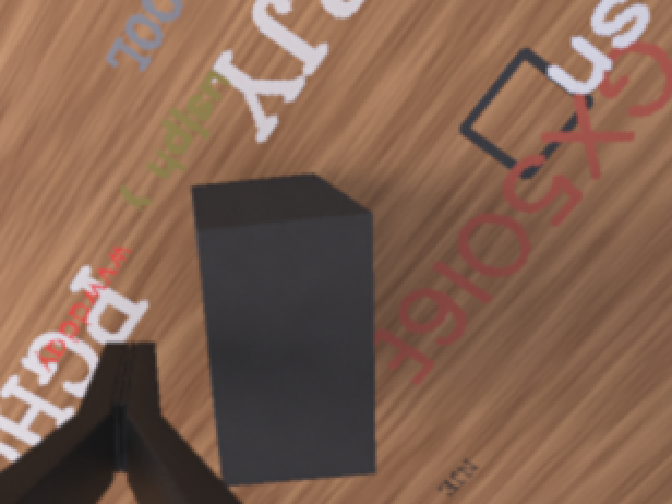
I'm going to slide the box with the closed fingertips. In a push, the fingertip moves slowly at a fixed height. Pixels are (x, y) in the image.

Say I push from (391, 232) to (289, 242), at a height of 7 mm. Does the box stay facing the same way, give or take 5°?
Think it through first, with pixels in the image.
In the image, it goes mostly left.
The center of mass is at (272, 313). Projected to the push's height, it's at (262, 288).
The push's line passes above the center of mass.
Pushing left, above the center of mass, turns it counterclockwise.
Answer: No
